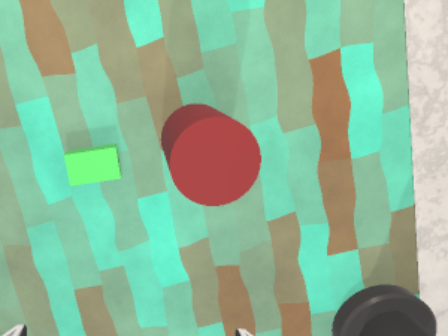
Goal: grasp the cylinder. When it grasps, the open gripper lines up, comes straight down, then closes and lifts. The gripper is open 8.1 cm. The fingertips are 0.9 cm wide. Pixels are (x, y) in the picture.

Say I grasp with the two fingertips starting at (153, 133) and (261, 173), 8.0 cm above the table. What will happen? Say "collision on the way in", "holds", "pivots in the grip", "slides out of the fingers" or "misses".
holds
